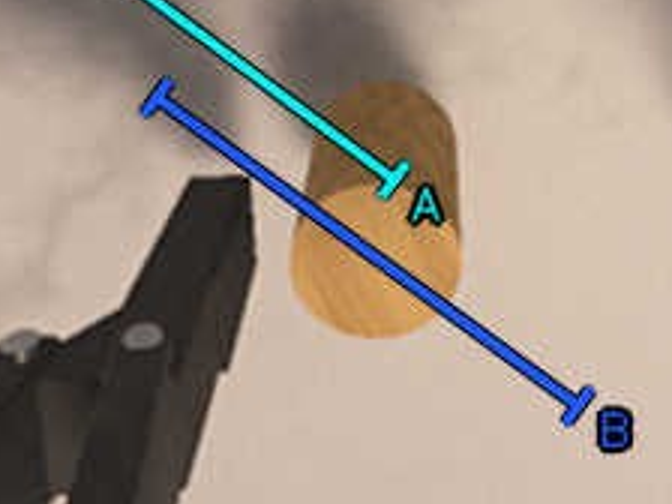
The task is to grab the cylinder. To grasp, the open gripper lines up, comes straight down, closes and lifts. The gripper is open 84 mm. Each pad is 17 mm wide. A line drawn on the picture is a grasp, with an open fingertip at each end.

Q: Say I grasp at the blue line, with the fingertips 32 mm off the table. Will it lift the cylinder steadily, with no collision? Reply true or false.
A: true
